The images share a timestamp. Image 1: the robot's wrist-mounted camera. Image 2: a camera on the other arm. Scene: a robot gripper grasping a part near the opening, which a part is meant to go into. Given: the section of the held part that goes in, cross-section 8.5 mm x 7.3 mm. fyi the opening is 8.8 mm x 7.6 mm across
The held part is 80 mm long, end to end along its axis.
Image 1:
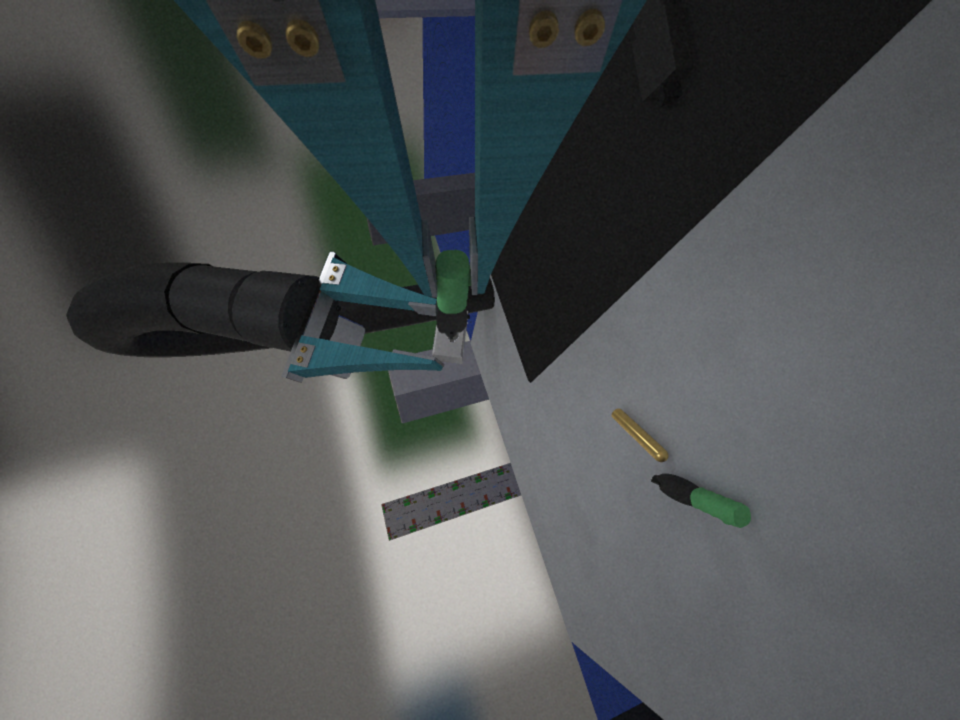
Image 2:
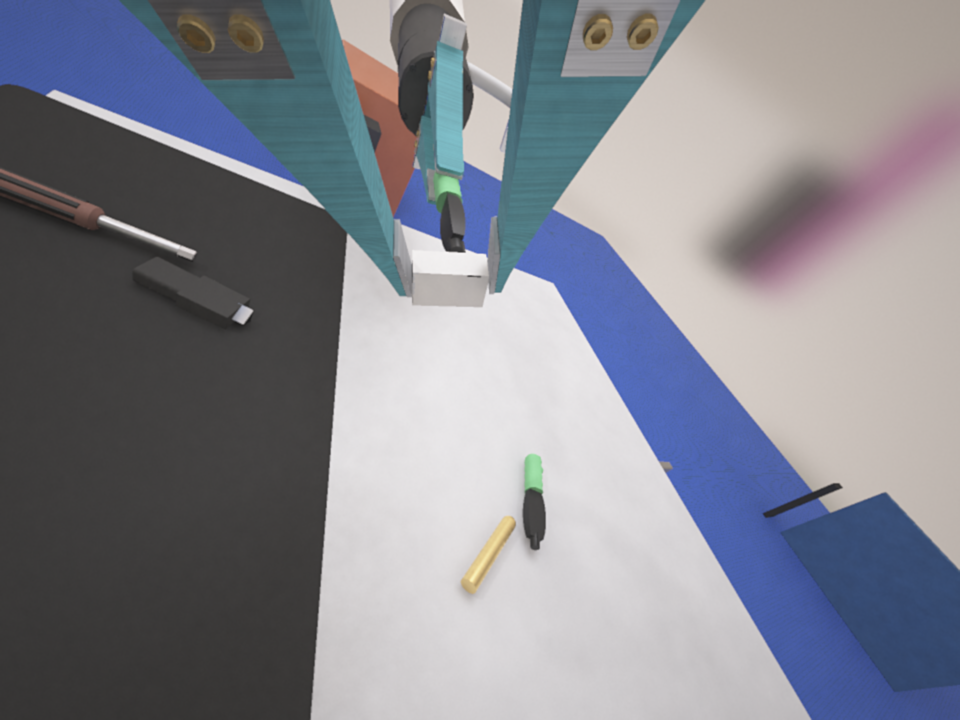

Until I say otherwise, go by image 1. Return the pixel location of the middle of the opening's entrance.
[452, 334]

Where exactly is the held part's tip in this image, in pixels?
[450, 332]

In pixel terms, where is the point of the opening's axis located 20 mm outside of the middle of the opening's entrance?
[452, 323]

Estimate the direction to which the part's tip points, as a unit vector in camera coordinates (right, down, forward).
[-0.09, 0.28, 0.96]

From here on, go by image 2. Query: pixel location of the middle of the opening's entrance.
[451, 270]

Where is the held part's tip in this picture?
[456, 252]

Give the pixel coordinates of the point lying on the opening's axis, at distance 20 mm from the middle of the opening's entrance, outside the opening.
[448, 244]

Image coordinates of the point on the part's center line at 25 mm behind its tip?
[452, 224]

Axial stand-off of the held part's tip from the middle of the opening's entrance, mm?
13.6 mm

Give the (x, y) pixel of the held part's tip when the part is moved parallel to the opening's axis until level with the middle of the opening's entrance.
[458, 270]

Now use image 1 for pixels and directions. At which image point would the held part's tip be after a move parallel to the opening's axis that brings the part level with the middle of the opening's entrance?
[451, 339]

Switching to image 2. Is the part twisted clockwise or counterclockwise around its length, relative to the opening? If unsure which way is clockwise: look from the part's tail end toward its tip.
counterclockwise

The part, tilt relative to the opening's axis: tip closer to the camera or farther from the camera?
closer
